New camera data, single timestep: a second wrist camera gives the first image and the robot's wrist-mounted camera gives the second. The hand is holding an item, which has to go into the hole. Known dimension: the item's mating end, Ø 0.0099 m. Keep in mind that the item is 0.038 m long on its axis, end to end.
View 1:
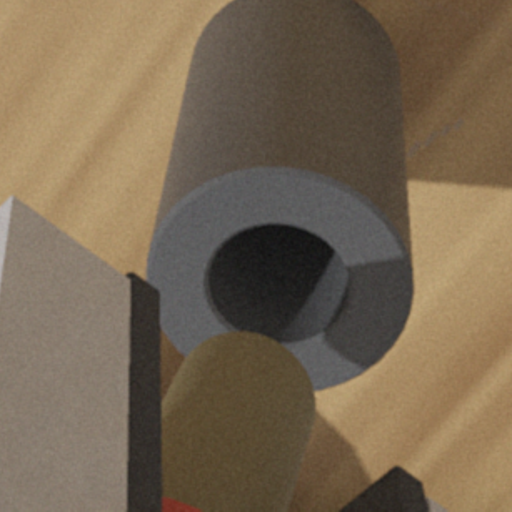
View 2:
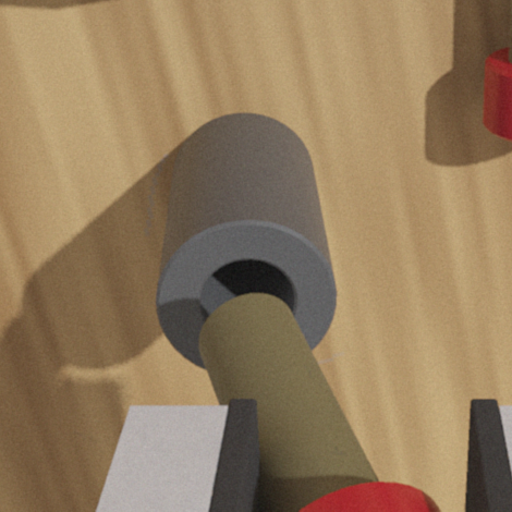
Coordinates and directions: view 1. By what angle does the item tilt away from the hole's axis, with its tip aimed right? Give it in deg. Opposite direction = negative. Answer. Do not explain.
7.4

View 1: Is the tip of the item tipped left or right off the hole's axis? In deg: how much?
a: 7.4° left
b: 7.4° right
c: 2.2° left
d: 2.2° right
b

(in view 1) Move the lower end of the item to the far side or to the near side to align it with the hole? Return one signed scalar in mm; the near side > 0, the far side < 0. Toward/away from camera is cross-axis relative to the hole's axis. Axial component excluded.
2.2

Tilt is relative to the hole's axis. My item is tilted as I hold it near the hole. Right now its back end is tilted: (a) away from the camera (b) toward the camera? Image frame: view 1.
b

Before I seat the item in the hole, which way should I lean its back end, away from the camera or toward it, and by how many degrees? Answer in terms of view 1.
Away from the camera, by 13.4 degrees.

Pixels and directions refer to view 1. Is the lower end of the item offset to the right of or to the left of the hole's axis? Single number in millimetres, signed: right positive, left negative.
-1.7

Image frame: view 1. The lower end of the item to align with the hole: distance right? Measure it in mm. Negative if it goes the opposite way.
1.7
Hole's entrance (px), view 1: (278, 286)
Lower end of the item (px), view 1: (244, 400)
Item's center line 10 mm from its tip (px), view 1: (217, 467)
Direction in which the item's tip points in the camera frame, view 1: [0.24, -0.11, 0.97]
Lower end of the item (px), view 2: (247, 334)
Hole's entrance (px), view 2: (247, 303)
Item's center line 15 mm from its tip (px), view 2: (292, 436)
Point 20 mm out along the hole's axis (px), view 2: (250, 414)
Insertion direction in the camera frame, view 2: [-0.12, -0.35, 0.93]
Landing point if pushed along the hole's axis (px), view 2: (245, 281)
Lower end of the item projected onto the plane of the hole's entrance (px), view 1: (254, 308)

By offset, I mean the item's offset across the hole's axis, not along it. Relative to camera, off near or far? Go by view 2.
Near
